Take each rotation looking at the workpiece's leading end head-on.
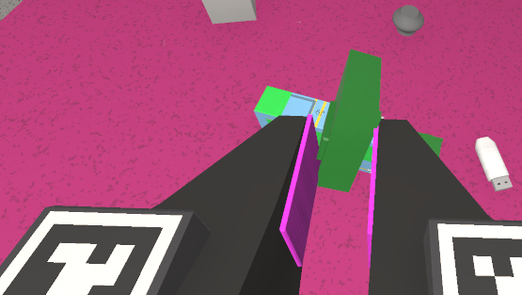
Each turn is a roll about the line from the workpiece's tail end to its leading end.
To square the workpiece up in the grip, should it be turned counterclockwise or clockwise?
clockwise
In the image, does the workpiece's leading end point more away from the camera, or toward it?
away
